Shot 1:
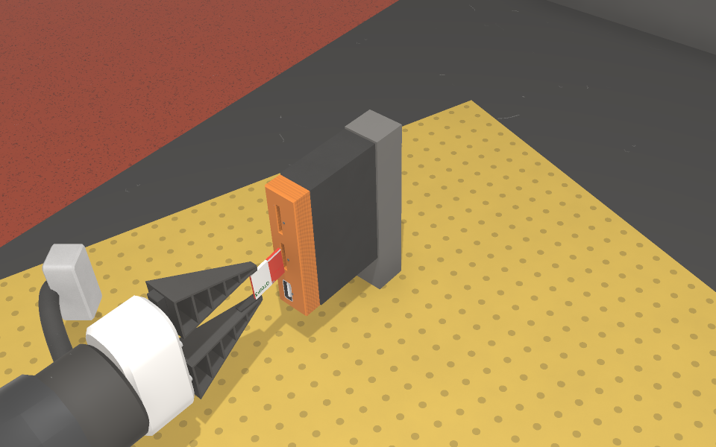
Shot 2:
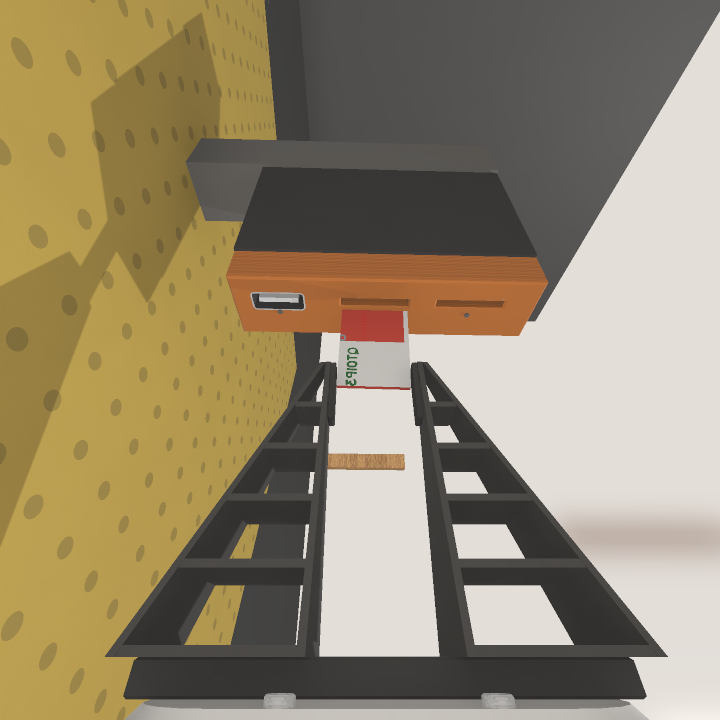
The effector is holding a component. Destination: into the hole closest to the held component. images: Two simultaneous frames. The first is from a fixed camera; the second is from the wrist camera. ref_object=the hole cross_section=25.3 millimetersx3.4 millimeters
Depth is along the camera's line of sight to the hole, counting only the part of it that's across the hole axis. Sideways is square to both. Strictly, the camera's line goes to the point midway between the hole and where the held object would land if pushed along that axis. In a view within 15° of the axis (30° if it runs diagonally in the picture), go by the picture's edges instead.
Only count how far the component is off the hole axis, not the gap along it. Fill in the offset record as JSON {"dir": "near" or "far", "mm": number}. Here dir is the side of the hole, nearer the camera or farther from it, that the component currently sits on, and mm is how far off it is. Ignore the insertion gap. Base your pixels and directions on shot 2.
{"dir": "far", "mm": 1.4}
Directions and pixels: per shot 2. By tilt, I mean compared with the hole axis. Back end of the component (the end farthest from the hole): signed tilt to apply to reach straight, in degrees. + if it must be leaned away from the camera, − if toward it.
-5°
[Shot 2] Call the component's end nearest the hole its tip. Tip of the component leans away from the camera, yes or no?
No
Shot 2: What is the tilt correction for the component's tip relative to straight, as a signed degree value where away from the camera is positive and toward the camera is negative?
+5°
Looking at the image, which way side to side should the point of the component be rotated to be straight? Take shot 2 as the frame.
Left
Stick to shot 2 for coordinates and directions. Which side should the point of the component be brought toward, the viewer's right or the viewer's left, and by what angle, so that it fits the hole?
The viewer's left, 2°
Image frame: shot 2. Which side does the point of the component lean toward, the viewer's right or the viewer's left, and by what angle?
The viewer's right, 2°
